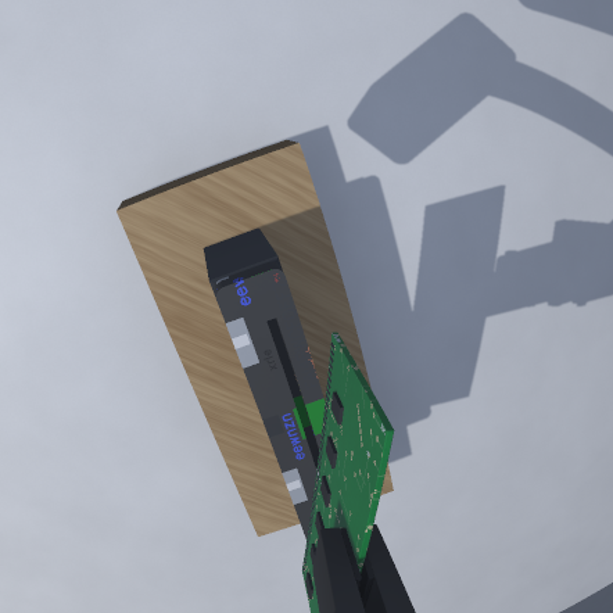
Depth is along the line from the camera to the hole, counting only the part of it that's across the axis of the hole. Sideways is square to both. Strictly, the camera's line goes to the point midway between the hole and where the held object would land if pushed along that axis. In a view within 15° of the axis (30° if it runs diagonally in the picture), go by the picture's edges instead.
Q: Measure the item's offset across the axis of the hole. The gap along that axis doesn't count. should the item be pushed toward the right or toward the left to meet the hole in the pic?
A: toward the right

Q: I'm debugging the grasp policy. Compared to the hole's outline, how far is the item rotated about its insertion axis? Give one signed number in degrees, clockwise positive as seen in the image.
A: 19°

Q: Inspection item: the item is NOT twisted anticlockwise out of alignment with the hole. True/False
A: True

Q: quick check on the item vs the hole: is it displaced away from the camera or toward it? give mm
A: away from the camera, 1.1 mm
